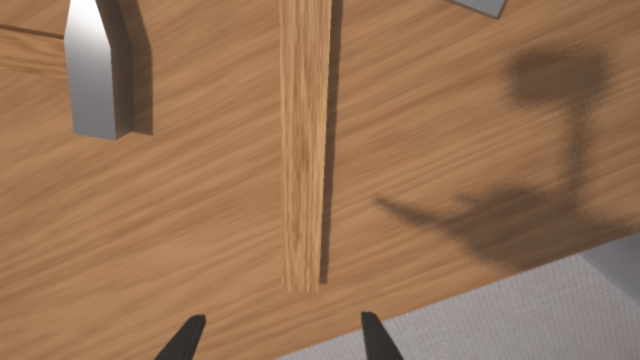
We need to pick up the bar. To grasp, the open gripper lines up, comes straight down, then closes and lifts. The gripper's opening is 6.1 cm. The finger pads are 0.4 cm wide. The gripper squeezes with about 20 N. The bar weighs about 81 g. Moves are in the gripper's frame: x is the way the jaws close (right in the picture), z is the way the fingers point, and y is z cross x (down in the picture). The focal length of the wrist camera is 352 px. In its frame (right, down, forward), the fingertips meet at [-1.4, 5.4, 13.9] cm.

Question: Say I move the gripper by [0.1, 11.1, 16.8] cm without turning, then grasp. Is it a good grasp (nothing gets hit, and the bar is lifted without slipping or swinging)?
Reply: Yes

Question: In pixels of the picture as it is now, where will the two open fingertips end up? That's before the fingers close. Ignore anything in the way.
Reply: [274, 272] and [338, 271]

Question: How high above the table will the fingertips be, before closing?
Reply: 0.5 cm
